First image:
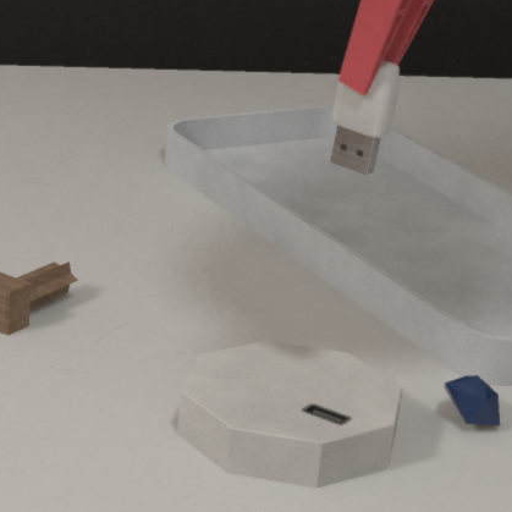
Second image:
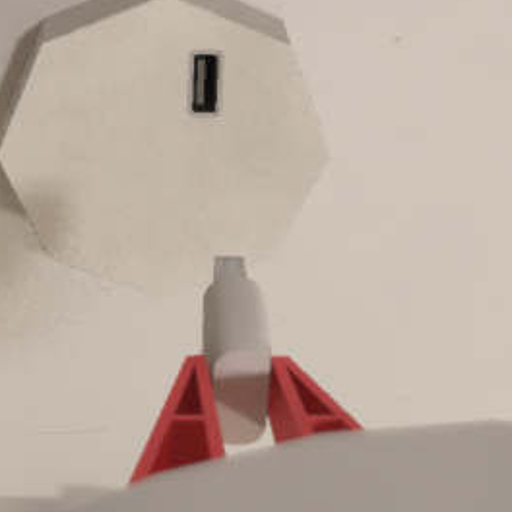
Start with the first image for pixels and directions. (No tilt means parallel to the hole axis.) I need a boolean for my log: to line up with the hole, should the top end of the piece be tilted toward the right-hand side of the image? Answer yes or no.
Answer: no
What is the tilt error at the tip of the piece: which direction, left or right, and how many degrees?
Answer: Left, 4°
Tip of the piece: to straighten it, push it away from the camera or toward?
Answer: Toward
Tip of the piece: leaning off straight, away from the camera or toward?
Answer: Away
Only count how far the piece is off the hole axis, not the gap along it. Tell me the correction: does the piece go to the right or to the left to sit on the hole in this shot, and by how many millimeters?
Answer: To the right, 1.5 millimeters
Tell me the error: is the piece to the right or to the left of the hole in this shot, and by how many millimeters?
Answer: To the left, 1.5 millimeters
